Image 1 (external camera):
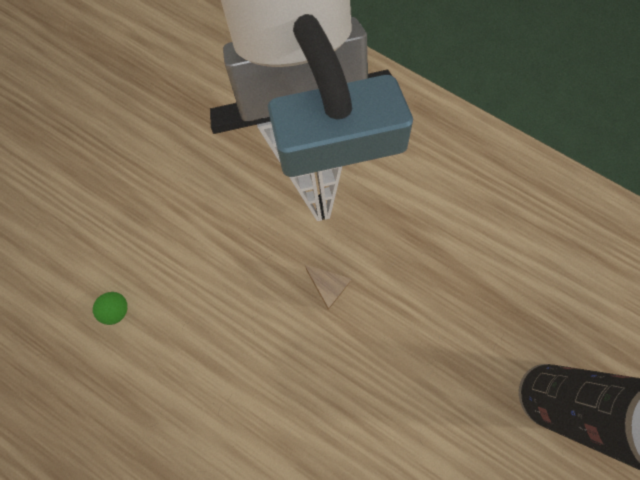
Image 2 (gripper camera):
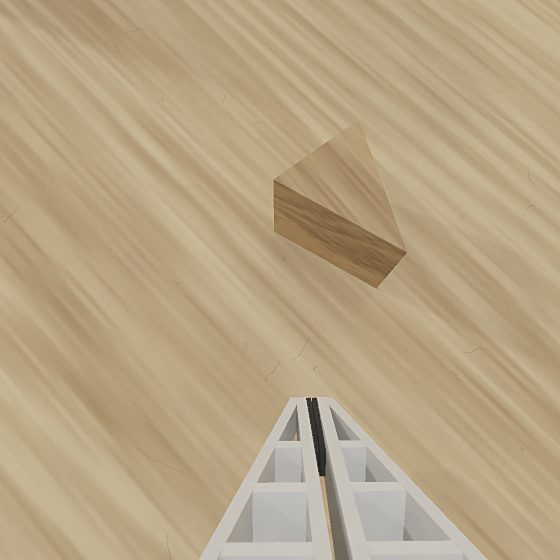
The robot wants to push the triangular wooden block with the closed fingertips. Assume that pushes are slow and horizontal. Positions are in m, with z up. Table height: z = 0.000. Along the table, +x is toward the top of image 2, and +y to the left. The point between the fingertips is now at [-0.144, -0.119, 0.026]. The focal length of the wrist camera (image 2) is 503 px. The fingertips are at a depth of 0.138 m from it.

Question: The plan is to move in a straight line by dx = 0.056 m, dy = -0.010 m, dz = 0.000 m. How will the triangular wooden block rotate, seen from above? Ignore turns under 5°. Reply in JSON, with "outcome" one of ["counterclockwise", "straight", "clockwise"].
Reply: {"outcome": "counterclockwise"}

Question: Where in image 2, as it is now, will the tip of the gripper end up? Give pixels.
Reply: [342, 217]
